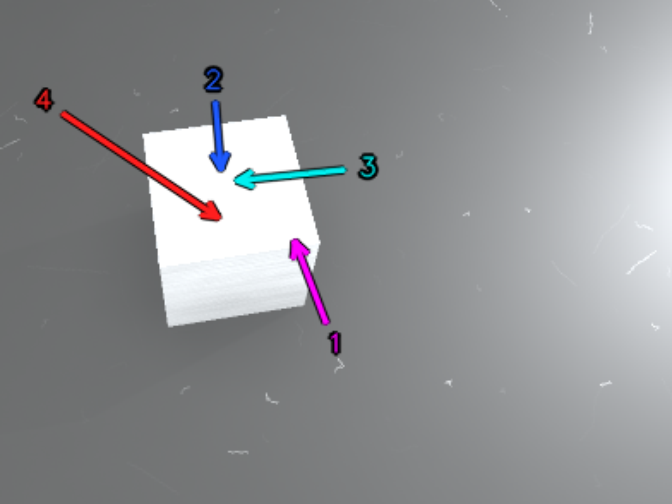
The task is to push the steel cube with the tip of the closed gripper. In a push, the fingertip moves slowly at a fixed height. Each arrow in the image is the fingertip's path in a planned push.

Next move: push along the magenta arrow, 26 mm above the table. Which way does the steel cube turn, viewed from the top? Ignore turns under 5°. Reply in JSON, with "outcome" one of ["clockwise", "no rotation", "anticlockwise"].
{"outcome": "anticlockwise"}
